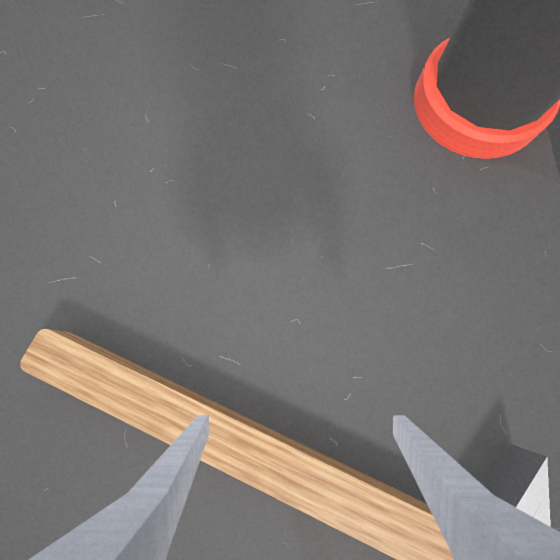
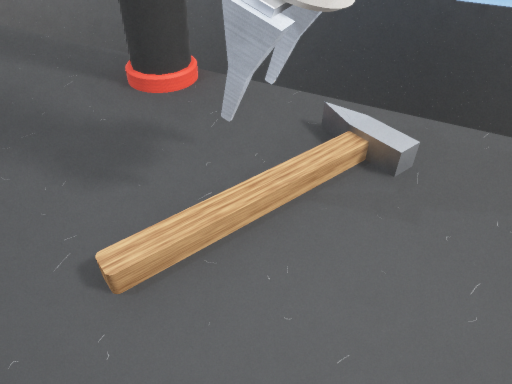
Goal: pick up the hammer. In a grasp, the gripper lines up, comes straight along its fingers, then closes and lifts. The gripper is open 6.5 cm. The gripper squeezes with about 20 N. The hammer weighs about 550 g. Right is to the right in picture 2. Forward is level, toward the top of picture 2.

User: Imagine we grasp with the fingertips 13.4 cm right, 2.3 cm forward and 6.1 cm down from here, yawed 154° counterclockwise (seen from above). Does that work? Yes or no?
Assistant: Yes
